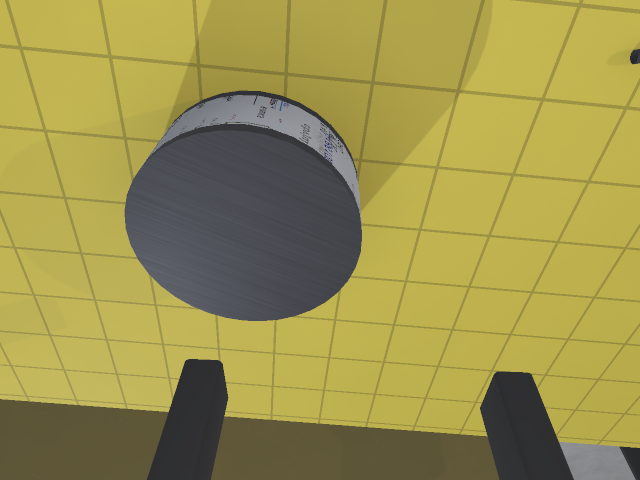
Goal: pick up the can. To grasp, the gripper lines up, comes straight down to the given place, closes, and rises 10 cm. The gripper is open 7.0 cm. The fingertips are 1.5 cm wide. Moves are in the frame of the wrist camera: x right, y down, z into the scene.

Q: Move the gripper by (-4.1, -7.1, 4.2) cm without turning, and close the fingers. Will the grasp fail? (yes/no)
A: yes

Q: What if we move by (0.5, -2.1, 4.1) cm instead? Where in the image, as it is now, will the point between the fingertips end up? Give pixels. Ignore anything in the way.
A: (360, 289)
